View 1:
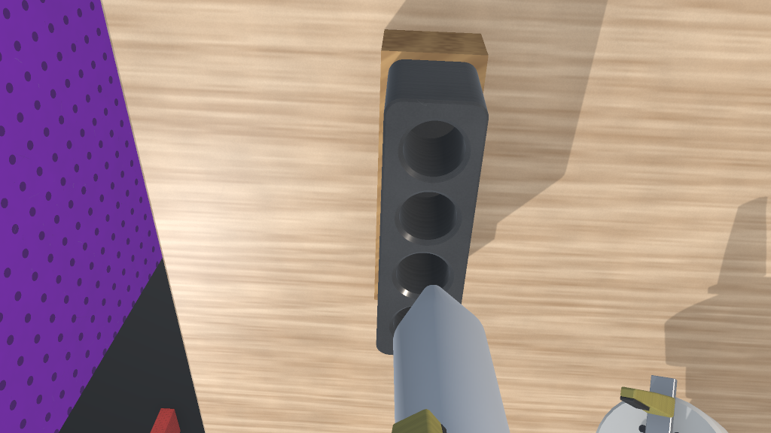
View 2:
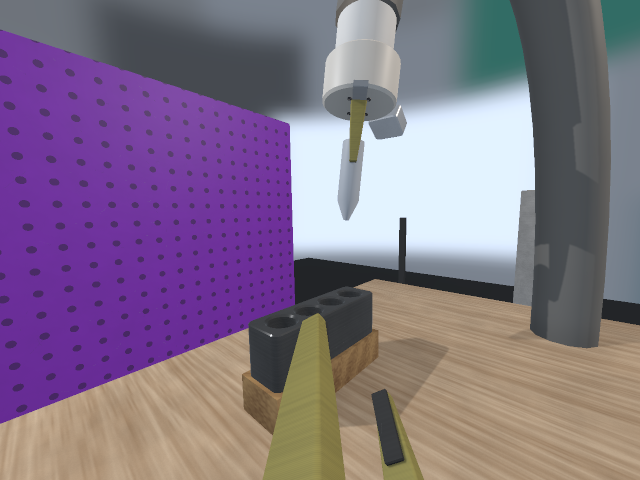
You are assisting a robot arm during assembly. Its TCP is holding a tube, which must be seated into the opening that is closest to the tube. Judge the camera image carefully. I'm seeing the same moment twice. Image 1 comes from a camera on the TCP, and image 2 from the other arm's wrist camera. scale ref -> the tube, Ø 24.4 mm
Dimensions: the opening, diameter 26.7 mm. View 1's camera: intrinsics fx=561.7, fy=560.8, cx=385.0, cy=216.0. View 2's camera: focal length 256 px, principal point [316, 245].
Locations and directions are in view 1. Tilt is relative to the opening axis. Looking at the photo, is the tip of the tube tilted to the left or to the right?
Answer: To the left.
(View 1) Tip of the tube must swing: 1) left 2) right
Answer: 2
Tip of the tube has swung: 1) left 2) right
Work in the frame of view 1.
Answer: 1
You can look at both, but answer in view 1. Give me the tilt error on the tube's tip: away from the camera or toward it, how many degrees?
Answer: Away from the camera, 7°
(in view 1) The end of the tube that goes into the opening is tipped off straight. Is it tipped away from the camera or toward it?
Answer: away
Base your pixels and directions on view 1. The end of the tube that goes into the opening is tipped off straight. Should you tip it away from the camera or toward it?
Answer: toward
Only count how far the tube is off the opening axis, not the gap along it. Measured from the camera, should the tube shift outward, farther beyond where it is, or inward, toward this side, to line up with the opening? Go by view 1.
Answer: Inward
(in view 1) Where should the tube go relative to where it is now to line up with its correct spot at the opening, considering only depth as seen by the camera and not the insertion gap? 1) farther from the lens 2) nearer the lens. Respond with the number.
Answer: 2
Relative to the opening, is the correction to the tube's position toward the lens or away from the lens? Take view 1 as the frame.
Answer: Toward the lens
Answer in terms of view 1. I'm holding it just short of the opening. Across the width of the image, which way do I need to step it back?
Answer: To the right.
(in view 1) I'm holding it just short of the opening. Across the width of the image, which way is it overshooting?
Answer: To the left.
